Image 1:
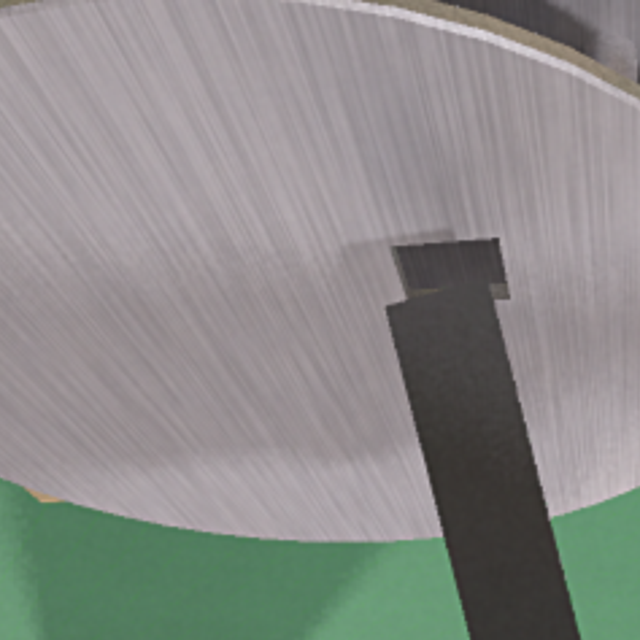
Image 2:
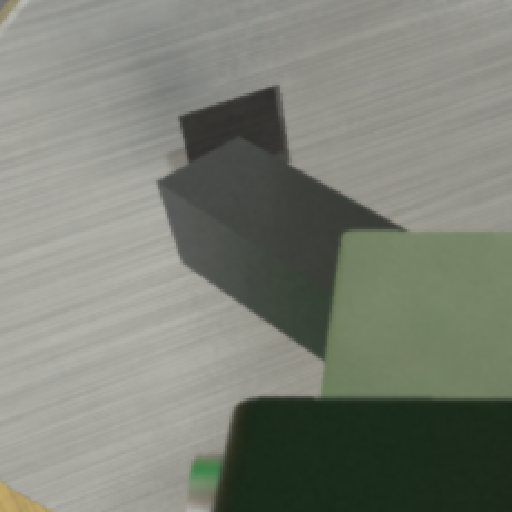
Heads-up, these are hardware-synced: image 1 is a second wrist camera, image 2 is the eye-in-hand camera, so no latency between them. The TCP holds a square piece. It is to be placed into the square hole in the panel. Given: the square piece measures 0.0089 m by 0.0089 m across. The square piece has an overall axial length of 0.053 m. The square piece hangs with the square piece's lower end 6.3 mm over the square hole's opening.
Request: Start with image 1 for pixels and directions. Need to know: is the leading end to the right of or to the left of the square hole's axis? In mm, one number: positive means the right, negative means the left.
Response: -0.9
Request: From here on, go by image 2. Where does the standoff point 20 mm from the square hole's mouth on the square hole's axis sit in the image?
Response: (317, 281)
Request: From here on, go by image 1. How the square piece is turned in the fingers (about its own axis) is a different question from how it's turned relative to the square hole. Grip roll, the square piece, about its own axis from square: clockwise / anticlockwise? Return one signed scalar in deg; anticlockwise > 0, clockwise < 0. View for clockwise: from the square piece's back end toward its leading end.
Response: -2
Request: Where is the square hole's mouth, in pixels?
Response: (452, 273)
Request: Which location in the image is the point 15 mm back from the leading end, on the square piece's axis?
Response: (485, 474)
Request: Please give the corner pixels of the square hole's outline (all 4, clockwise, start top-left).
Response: (388, 246), (498, 237), (510, 299), (409, 306)
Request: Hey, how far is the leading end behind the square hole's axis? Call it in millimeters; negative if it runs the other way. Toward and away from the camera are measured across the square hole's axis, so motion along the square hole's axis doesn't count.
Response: -4.8
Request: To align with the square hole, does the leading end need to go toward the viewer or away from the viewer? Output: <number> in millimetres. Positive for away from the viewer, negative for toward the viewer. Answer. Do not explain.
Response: 4.8
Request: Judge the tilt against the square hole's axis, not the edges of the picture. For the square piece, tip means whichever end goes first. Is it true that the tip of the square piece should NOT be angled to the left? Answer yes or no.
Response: yes
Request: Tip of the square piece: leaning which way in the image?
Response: Left
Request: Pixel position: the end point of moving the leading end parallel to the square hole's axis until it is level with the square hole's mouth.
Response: (442, 242)
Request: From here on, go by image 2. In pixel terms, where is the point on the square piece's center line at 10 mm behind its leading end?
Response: (274, 240)
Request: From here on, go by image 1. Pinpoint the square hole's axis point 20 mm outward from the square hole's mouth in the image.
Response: (452, 474)
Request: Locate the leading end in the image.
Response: (442, 306)
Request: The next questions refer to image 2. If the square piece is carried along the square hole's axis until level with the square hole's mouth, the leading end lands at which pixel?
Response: (187, 157)
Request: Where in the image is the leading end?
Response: (210, 199)
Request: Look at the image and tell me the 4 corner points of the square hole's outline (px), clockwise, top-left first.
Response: (178, 116), (279, 83), (290, 162), (194, 194)
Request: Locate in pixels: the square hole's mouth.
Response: (236, 140)
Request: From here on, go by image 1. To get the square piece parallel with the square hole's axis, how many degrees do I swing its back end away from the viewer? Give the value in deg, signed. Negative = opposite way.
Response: -15
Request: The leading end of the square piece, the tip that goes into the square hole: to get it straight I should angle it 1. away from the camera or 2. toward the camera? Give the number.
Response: 1
